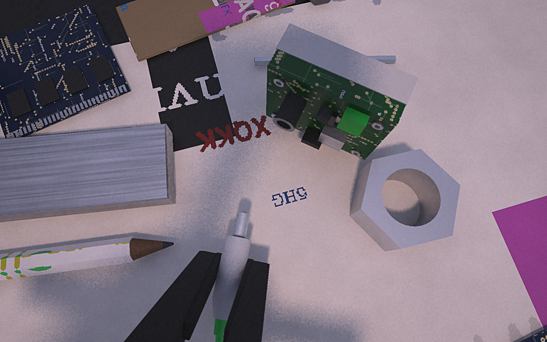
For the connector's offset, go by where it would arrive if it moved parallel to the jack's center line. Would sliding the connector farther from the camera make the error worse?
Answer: Yes
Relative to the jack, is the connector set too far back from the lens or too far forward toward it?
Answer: Too far back from the lens, 20.8 mm.
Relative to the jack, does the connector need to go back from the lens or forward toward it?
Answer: Forward toward the lens, 20.8 mm.
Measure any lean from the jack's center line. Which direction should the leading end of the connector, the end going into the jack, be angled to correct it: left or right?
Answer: right
